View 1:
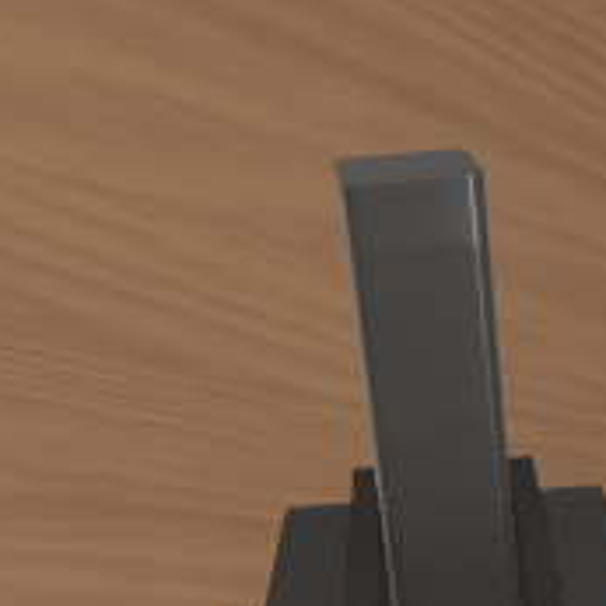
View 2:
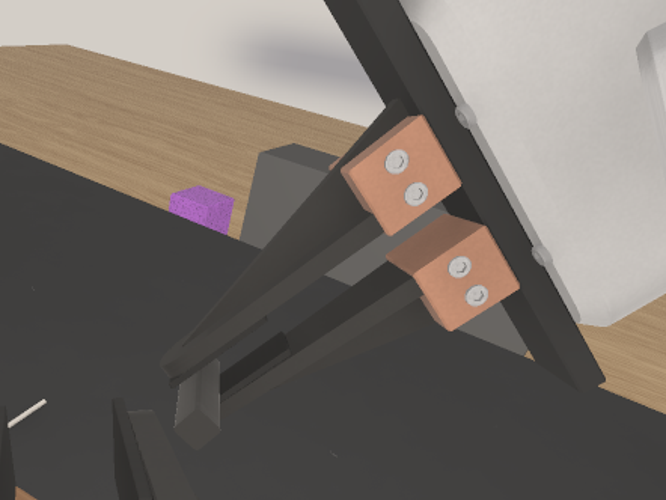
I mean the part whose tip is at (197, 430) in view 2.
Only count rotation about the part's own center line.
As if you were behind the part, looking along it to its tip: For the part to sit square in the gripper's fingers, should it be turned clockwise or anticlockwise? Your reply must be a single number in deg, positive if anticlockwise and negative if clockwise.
6.9
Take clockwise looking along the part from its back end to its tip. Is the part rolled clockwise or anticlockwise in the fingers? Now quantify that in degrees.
Clockwise, 6.9°
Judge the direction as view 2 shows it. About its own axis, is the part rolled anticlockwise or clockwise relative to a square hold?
Anticlockwise
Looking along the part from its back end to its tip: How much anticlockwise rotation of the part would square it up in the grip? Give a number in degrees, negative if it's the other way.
6.9
